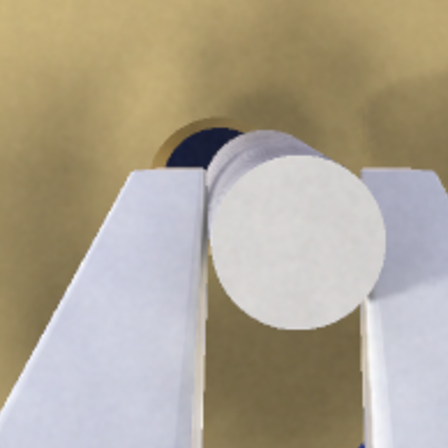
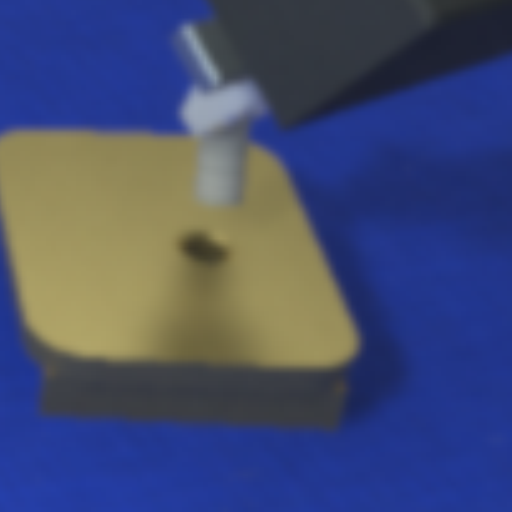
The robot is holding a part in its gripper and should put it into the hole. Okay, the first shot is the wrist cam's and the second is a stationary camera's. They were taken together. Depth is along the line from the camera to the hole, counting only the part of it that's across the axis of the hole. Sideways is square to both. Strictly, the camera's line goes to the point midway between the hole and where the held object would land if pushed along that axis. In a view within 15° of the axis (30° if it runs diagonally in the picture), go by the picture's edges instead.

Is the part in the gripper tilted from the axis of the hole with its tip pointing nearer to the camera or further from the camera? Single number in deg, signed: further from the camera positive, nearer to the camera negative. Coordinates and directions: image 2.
-10
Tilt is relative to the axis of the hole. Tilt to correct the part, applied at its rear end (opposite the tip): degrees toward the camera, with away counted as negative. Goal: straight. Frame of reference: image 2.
10°
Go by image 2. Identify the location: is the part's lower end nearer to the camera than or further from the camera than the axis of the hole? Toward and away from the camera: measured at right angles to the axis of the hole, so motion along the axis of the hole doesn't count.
further
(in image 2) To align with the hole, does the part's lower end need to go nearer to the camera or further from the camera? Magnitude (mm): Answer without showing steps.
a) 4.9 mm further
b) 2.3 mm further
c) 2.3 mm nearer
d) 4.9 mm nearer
d
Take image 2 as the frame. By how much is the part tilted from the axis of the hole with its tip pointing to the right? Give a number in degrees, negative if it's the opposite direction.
5
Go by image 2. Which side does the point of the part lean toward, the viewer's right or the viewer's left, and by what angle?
The viewer's right, 5°
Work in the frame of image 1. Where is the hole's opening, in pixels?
[219, 187]
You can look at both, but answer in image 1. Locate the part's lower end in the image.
[265, 191]
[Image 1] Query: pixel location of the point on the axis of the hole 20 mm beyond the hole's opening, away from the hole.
[208, 253]
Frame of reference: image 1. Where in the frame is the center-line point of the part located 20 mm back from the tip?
[281, 215]
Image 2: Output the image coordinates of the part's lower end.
[219, 198]
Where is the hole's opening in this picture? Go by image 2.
[205, 246]
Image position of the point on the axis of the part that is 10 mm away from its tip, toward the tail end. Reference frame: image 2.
[222, 157]
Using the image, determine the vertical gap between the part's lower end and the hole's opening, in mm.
10.4
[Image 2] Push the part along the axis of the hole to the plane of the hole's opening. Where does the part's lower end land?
[211, 236]
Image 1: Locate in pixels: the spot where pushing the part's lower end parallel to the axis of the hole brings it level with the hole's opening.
[266, 162]
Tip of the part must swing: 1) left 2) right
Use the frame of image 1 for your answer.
2
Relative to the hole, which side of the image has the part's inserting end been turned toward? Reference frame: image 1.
Left
